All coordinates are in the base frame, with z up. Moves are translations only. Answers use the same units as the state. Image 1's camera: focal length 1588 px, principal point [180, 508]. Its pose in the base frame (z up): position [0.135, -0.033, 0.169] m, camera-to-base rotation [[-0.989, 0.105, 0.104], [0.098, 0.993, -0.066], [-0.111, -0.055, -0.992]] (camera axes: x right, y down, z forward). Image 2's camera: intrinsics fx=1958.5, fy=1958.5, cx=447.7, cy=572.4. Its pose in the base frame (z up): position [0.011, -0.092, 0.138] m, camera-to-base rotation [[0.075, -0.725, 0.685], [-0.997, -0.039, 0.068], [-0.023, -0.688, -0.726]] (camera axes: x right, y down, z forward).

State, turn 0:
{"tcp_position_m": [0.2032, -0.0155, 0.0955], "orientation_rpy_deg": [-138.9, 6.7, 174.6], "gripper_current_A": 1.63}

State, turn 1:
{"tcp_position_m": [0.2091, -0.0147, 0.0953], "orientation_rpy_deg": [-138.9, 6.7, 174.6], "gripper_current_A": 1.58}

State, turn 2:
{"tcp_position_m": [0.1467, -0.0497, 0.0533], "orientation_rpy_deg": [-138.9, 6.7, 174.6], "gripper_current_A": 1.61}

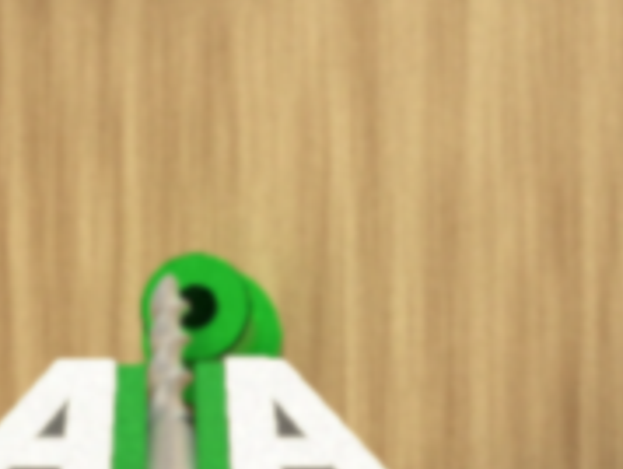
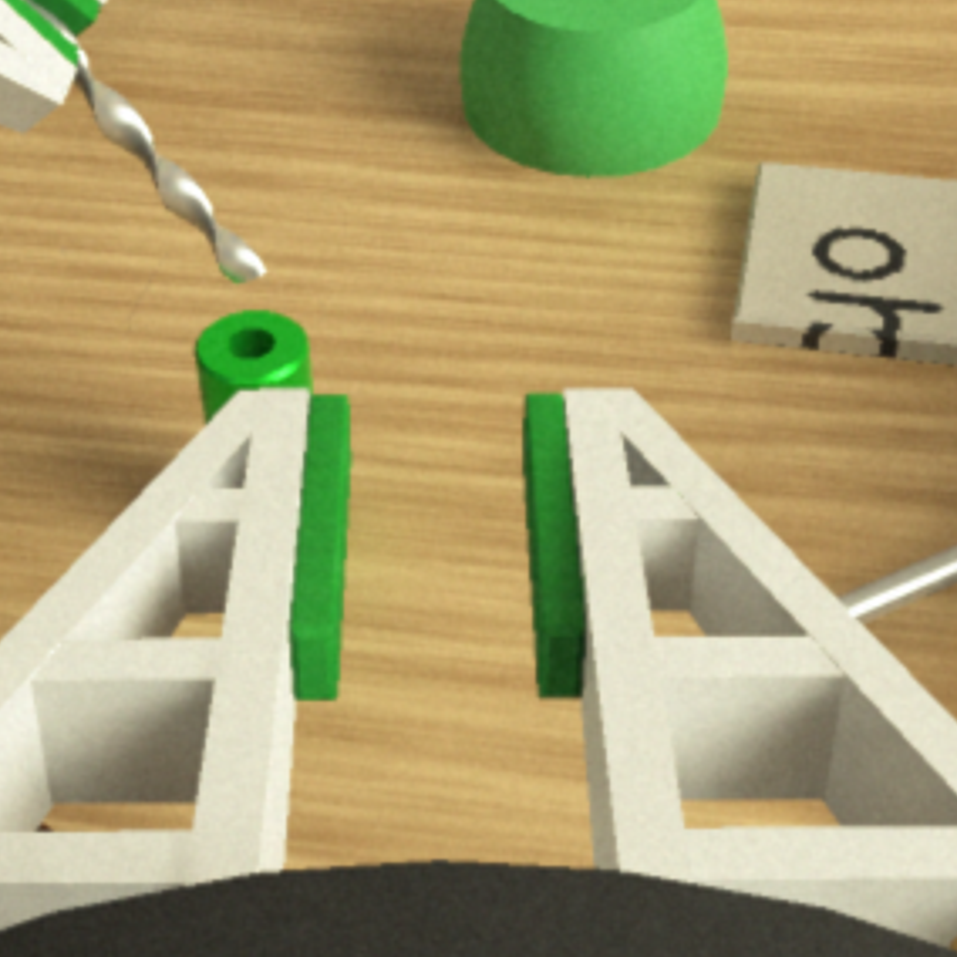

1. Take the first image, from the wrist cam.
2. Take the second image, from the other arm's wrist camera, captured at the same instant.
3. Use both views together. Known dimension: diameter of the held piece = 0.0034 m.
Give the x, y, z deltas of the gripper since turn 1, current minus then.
[-0.0624, -0.0350, -0.0420]
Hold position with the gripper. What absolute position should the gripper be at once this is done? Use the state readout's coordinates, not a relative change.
[0.1467, -0.0497, 0.0533]
